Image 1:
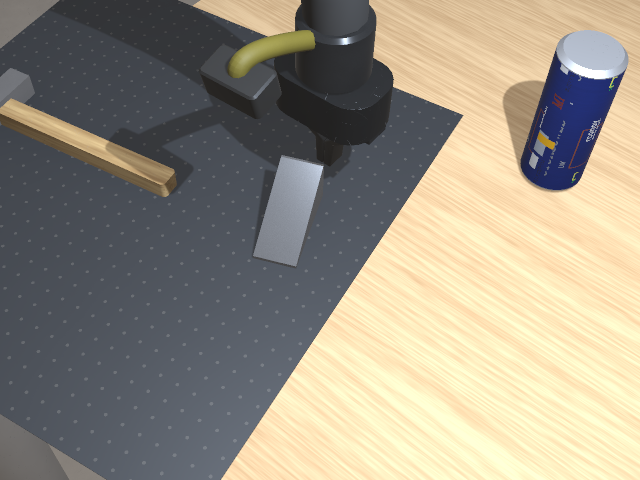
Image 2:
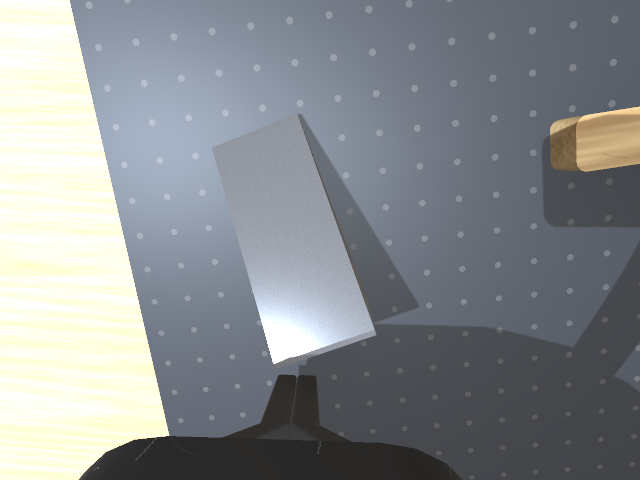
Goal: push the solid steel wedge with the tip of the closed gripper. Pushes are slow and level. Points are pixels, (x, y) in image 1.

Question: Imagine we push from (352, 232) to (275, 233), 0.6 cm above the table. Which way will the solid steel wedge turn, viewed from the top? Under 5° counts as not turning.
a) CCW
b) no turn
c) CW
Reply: c
